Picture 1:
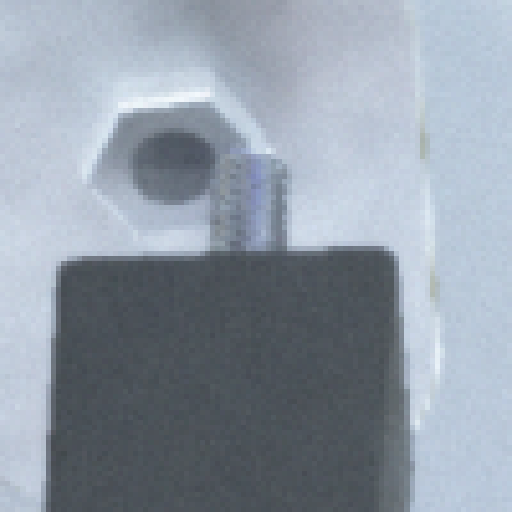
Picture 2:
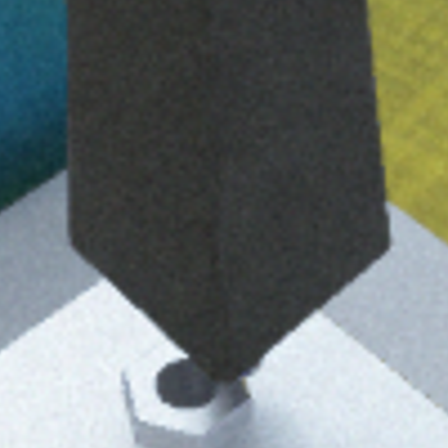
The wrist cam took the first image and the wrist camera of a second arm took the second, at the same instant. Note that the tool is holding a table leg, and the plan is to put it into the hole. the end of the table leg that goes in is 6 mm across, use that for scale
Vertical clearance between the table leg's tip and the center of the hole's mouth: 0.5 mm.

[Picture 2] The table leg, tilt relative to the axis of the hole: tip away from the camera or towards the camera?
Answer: Away
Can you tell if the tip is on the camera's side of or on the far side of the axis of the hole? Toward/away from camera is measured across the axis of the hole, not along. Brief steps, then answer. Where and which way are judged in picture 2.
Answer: Picture 2: tip at (235, 355), hole at (186, 384)
Picture 1: tip at (252, 174), hole at (173, 168)
Let g be the gap along the axis, d the offset away from picture 2's camera, and s the offset to the right in picture 2
s ≈ 5.0 mm
In picture 2 it looks 2.7 mm out along the axis: 0.62 g + 0.78 d - 0.01 s = 2.7
In picture 1 it looks 1.1 mm out along the axis: 0.55 g - 0.64 d + 0.54 s = 1.1
Solving: g = 0.6 mm, d = 3.0 mm
Answer: Far side
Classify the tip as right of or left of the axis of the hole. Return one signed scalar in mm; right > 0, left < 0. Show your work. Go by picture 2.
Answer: Tip at (235, 355), hole at (186, 384)
Gap along the axis ≈ 0.5 mm
Pushed straight in, it lands at (235, 359)
Its miss has a component of 49.2 px right
Scale that way ≈ 9.86 px/mm
Offset = 49.2 / 9.86 = 5.0 mm
Answer: 5.0
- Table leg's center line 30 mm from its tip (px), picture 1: (232, 462)
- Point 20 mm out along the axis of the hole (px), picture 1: (189, 326)
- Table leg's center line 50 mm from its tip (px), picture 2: (219, 61)
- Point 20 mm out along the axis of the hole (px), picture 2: (184, 250)
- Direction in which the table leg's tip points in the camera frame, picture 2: [0.03, 0.66, 0.75]
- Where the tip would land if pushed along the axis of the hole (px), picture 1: (251, 170)
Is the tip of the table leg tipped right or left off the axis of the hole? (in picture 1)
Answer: Right
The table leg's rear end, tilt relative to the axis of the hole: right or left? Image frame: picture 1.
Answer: Left
